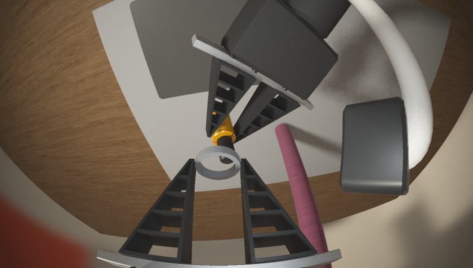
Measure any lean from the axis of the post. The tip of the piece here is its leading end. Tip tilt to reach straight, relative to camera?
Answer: 4.3° toward the camera.

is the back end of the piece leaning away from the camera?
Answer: no

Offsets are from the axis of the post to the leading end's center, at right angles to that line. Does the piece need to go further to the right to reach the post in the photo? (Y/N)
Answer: Y

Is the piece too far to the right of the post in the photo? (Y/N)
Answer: N

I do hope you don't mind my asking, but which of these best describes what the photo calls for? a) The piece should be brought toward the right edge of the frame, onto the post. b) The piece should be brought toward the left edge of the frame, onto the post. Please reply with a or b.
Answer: a

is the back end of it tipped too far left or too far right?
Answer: left

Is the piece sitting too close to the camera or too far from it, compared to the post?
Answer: Too close

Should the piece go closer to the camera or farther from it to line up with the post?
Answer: Farther

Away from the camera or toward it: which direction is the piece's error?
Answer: Toward the camera.
